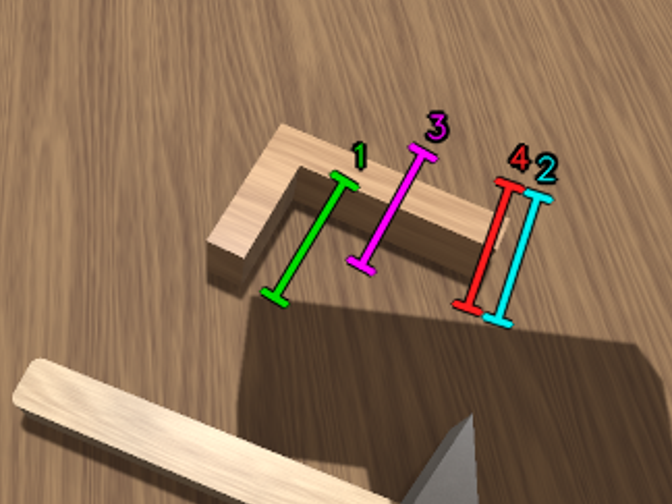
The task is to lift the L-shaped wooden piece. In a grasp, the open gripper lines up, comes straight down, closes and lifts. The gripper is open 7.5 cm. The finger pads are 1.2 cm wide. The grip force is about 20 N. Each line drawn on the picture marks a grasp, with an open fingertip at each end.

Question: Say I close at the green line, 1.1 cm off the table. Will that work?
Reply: No
